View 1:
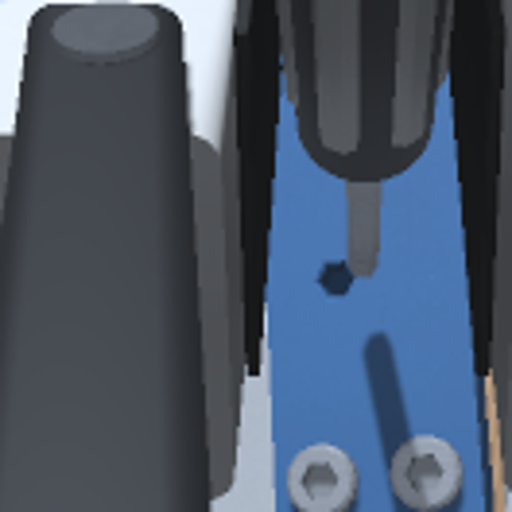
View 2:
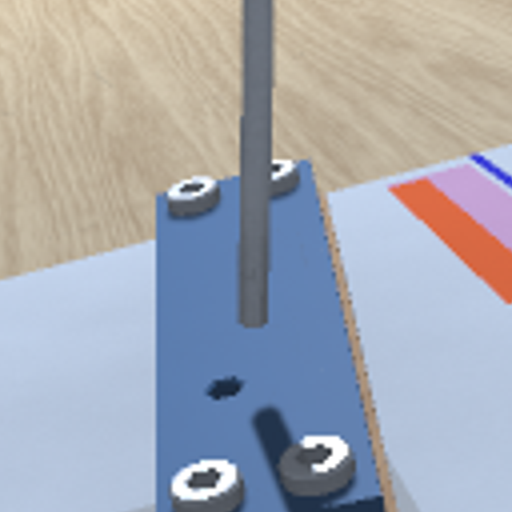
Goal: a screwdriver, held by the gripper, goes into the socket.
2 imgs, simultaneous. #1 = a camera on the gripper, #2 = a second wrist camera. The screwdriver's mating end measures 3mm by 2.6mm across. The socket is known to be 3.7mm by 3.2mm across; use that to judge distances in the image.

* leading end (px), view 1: [362, 264]
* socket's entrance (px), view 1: [335, 280]
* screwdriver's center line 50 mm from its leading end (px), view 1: [365, 67]
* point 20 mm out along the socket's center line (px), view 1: [278, 246]
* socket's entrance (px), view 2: [224, 388]
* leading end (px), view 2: [252, 323]
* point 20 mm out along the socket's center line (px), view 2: [176, 212]
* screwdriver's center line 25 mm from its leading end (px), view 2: [257, 79]
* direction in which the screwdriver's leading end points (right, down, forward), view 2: [-0.01, 0.95, 0.31]
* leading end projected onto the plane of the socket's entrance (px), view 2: [267, 378]
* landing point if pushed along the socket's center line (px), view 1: [378, 275]
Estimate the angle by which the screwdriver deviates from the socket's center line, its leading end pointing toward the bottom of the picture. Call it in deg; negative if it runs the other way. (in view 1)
6
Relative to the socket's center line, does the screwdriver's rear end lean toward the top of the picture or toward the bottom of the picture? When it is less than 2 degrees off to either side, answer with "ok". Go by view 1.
up
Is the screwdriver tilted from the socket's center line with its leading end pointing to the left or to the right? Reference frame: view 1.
left
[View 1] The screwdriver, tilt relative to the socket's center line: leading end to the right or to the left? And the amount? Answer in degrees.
left, 14 degrees
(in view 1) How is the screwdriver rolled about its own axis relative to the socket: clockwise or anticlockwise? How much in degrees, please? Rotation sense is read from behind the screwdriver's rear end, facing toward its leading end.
Unclear from this view: probably between 22 degrees clockwise and 9 degrees anticlockwise. I'd look again from closer, or from another side.
